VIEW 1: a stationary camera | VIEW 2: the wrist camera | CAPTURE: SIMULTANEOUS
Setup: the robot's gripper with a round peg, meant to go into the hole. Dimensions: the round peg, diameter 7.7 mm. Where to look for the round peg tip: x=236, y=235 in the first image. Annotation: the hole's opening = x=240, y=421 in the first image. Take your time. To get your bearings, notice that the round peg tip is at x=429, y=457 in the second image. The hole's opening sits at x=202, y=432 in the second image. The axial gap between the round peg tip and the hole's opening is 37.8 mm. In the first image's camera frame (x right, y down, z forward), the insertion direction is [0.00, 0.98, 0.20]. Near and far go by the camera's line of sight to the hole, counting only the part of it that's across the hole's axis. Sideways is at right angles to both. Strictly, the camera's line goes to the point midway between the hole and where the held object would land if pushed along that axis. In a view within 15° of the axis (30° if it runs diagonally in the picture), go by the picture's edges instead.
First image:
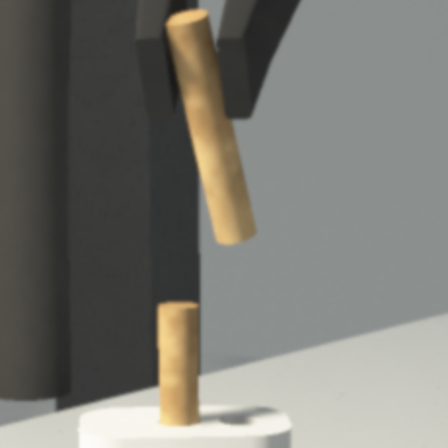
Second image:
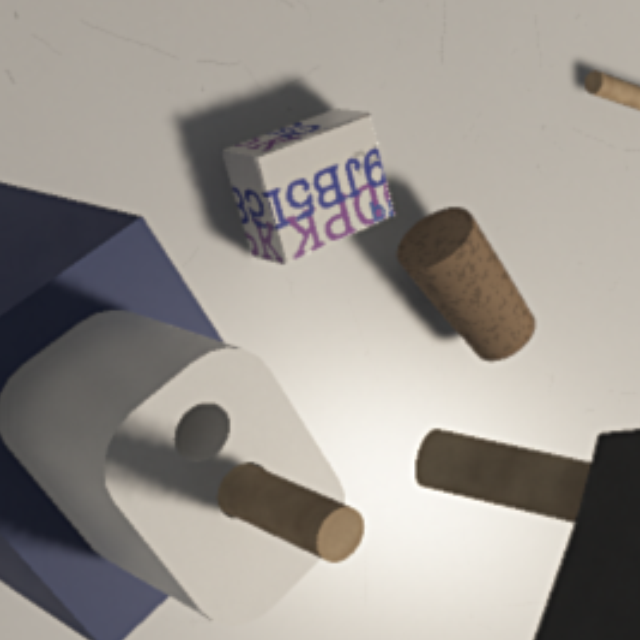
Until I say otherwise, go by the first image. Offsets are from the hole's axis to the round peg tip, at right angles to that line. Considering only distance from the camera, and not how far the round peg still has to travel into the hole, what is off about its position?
It is too close to the camera
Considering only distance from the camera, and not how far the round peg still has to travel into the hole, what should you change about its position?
Move it farther from the camera
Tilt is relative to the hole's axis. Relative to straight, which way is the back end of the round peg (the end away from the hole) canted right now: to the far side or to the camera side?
Camera side
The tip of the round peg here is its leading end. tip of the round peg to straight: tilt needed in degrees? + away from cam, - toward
-17°
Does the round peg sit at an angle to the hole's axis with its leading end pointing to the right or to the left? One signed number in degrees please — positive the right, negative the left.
12
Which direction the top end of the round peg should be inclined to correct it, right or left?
It should be inclined to the right.
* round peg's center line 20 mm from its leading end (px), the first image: x=213, y=135
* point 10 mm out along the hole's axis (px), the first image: x=240, y=371
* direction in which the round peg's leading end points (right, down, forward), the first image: [0.21, 0.86, 0.47]
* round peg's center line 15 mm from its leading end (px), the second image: x=536, y=481
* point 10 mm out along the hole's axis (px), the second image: x=243, y=448
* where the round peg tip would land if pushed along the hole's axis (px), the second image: x=259, y=395
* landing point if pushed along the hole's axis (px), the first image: x=236, y=432
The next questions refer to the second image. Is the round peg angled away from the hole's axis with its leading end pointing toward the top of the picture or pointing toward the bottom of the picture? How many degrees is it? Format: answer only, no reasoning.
down, 7°
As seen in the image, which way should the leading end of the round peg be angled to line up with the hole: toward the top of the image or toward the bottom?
top
